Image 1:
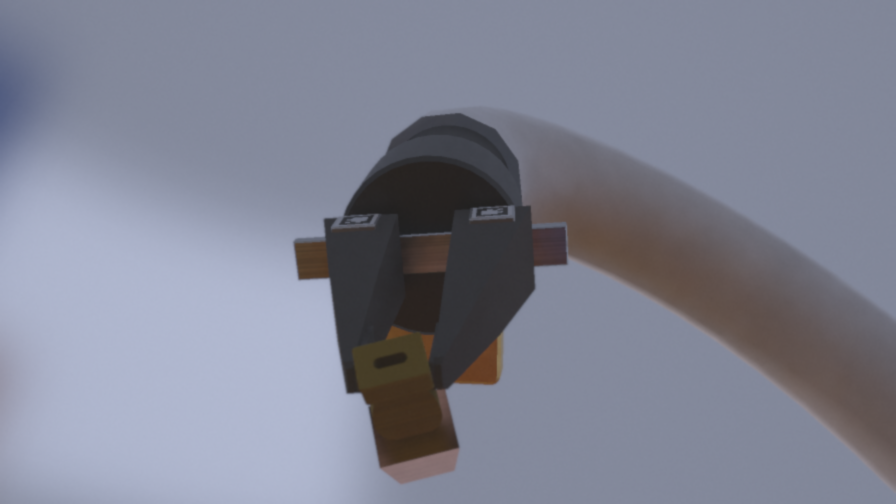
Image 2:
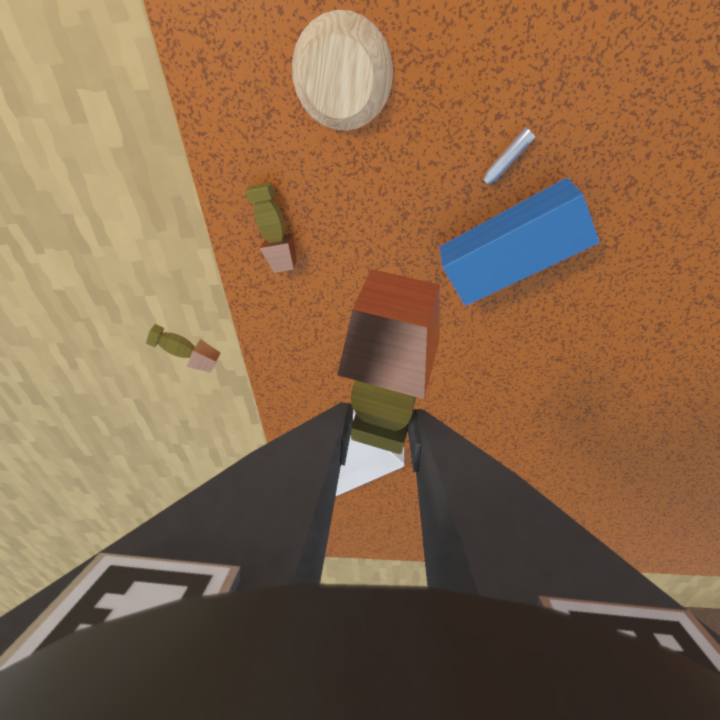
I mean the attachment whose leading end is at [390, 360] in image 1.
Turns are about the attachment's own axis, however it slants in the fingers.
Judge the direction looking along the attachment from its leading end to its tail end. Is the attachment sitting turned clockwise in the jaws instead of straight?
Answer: no
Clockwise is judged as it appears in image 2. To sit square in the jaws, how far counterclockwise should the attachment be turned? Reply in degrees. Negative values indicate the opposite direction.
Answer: 13
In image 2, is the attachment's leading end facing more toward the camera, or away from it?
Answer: away
